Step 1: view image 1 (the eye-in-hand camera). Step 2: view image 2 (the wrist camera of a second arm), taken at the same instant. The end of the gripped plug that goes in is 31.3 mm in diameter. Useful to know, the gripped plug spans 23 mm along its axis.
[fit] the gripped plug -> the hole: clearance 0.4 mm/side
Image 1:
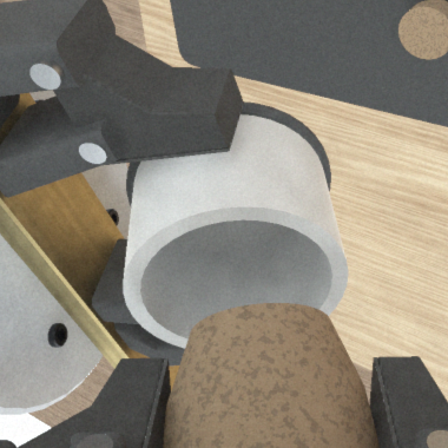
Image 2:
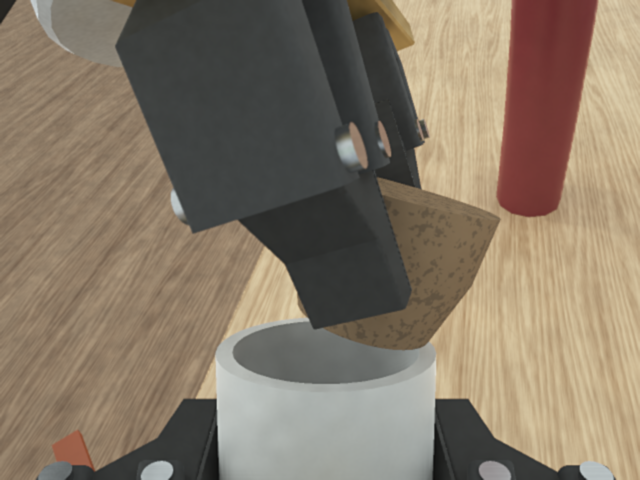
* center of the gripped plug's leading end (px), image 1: (261,330)
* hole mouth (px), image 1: (238,288)
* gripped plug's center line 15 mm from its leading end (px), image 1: (268,424)
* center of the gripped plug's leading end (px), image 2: (363,317)
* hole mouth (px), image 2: (325,346)
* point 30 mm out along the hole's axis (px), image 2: (325,172)
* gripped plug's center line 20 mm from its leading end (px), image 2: (394,208)
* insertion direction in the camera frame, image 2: [0.00, 0.99, 0.14]
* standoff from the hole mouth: 4.7 mm
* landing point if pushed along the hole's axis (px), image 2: (362,343)
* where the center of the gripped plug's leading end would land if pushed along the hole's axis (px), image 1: (258,308)
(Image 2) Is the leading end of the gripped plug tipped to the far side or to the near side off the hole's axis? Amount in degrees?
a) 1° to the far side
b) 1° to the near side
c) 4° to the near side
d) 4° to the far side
d
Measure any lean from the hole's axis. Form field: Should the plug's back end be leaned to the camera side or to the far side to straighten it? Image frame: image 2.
The back end should be leaned 4° to the far side.
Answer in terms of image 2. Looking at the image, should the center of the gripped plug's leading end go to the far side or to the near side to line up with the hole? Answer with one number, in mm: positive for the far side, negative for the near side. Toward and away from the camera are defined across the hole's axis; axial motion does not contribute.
-1.9
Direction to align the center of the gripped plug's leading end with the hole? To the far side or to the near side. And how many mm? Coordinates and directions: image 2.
near side, 1.9 mm
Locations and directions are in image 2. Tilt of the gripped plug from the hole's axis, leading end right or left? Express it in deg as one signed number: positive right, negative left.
-15
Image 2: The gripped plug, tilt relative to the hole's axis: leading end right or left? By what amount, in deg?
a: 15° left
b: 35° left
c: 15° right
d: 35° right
a
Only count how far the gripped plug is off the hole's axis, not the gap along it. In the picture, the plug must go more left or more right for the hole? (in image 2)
More left
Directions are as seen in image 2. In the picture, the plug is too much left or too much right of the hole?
Too much right
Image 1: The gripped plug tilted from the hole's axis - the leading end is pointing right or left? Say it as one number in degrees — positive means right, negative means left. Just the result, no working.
1
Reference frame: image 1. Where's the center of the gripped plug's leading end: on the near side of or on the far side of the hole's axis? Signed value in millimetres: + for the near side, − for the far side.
-5.9
